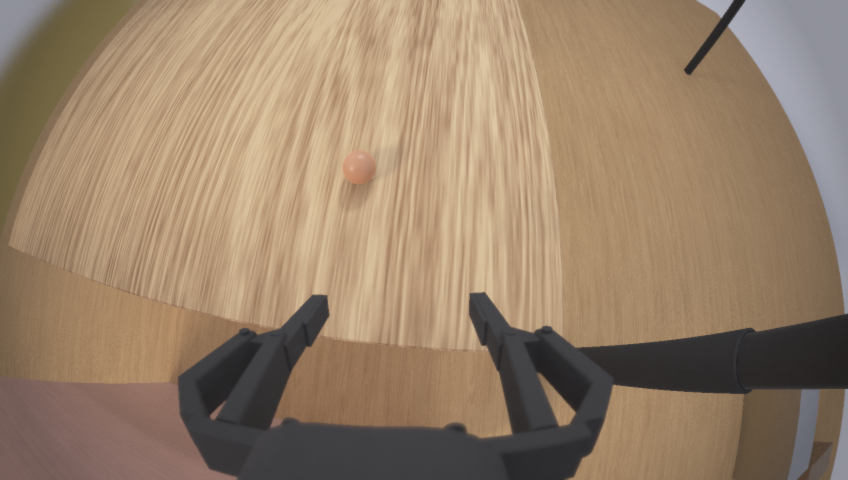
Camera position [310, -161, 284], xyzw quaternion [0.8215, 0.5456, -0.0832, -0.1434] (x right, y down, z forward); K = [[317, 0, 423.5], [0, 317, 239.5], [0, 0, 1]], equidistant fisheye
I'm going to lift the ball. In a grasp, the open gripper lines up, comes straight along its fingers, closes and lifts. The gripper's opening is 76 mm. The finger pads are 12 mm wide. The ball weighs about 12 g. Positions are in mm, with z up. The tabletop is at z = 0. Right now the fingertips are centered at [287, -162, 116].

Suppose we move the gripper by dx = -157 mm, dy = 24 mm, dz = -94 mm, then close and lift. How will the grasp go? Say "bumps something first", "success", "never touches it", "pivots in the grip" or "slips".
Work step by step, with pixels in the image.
Open fingertips: [331, 160] and [406, 157]
Their height above the table: 22 mm
Way in: clear.
The fingers overlap it by 16 mm from their tips.
Width at the pads: 32 mm
Once gripped, the pads press on it about 10° from head-on.
Weight: about 12 g
Center of mass: [359, 167]
The pads can hold that.
Answer: success
